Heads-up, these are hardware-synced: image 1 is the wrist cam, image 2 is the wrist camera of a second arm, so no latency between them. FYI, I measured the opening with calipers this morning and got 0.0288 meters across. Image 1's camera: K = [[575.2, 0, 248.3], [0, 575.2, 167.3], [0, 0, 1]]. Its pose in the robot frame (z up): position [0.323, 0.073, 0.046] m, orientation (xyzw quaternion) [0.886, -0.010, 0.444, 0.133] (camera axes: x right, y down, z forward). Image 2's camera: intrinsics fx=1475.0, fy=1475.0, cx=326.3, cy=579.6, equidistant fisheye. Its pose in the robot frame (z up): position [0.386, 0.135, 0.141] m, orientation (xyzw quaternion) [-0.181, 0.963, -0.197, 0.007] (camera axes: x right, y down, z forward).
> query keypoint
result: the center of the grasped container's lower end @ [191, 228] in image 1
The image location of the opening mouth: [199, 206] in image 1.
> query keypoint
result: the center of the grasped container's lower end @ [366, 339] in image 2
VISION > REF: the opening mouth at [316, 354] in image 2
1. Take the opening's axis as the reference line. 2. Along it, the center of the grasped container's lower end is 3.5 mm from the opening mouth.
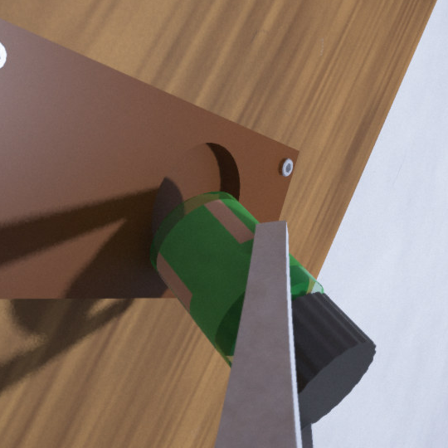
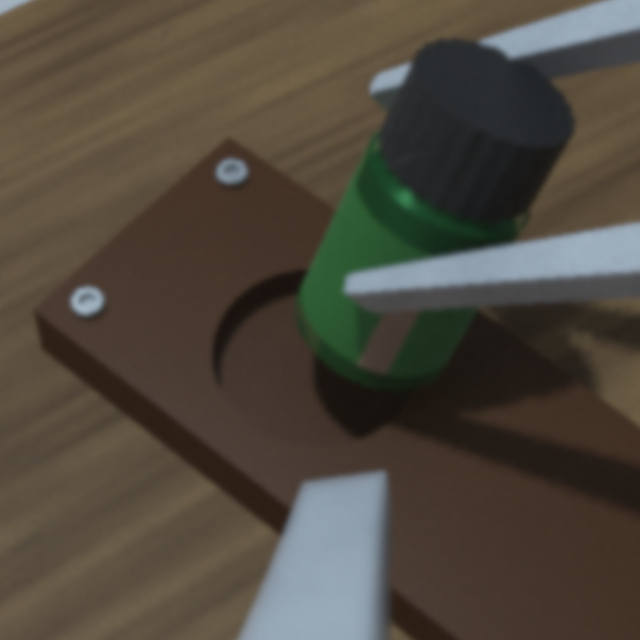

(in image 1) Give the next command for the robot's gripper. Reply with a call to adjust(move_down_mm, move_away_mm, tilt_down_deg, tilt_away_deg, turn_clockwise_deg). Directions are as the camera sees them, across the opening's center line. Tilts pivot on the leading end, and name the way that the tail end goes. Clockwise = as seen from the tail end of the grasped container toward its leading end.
adjust(-5.1, 4.3, -22, 1, 0)
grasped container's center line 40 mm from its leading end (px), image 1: [316, 372]
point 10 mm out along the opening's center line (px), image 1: [234, 218]
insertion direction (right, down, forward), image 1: [-0.79, -0.23, 0.57]
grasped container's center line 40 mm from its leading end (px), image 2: [484, 113]
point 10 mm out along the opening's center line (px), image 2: [320, 315]
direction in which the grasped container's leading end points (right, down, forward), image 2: [-0.33, 0.57, 0.75]
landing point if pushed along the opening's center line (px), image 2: [364, 353]
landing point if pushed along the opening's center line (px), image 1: [179, 223]
